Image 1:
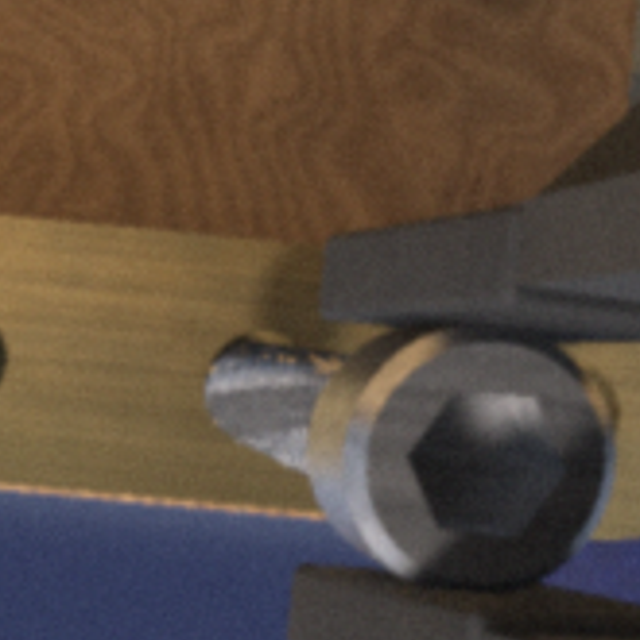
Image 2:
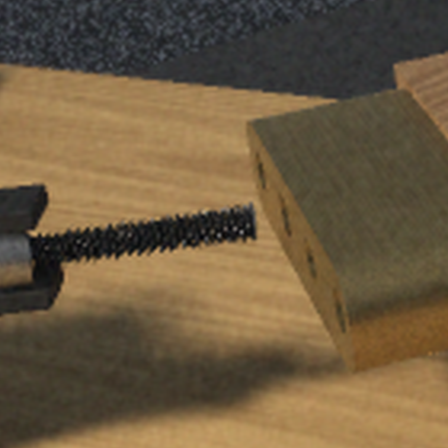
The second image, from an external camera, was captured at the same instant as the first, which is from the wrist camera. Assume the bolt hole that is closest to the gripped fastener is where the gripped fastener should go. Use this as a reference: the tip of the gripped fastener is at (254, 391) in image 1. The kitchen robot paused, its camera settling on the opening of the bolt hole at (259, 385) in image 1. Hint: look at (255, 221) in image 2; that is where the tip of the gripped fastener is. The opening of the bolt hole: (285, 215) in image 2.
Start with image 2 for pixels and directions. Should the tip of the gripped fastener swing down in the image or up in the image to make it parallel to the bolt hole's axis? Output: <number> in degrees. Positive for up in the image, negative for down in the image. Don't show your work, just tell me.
+5
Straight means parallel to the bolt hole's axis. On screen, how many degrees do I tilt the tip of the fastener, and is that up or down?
5°, up
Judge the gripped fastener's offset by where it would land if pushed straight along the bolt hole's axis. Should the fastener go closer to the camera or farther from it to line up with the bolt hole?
Farther
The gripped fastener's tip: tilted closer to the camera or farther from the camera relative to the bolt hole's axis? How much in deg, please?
closer, 1 degree
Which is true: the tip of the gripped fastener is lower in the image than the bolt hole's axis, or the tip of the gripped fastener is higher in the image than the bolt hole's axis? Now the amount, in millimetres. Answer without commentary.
higher, 0.2 mm
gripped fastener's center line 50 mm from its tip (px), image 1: (411, 440)
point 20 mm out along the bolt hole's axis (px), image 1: (296, 381)
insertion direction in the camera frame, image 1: [0.00, -0.02, 1.00]
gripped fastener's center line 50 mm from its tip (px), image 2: (47, 250)
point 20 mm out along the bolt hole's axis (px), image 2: (205, 233)
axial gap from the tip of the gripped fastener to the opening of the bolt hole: 7.7 mm
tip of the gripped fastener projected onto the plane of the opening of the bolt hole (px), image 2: (285, 214)
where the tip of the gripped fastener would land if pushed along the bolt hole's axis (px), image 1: (242, 392)
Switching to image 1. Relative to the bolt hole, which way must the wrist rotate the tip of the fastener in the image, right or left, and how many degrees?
Right, 2 degrees
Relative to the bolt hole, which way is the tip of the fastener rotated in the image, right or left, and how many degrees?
Left, 2 degrees
